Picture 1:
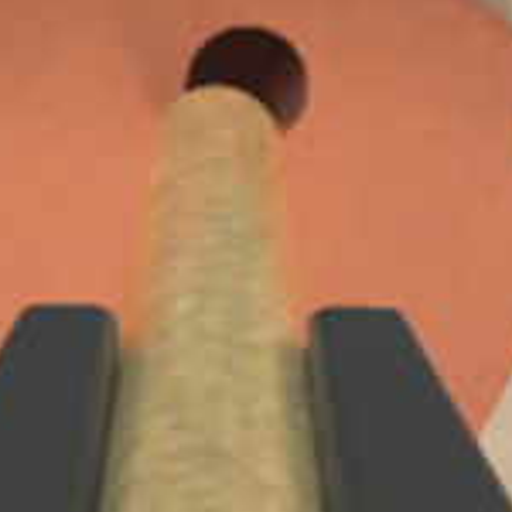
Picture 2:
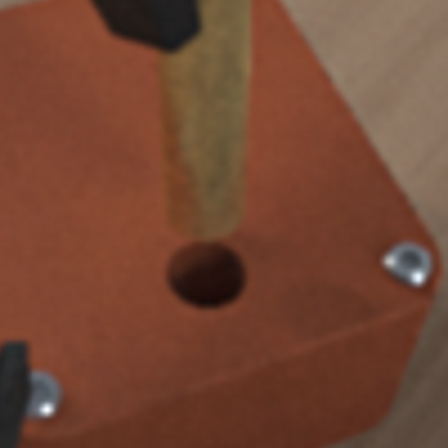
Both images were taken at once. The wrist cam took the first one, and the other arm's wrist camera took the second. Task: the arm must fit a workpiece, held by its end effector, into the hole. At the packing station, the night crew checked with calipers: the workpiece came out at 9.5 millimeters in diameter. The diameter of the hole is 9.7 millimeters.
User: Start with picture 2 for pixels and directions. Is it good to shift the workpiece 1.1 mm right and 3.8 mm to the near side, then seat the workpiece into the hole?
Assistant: No. Tilt the workpiece's rear end 5 degrees right and 5 degrees to the near side, pivoting on its tip. Then make that move, and guide it straight in.
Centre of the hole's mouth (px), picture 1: (247, 86)
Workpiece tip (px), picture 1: (215, 150)
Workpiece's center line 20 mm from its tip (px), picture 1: (213, 276)
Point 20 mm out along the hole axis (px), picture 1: (262, 153)
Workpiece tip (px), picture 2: (204, 208)
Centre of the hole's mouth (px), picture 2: (206, 274)
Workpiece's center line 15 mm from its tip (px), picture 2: (204, 113)
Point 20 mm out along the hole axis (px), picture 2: (219, 169)
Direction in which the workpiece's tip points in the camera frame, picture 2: [-0.03, 0.63, 0.77]
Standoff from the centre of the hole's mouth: 7.8 mm
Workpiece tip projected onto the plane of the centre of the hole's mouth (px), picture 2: (200, 247)
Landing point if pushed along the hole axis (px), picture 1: (212, 124)
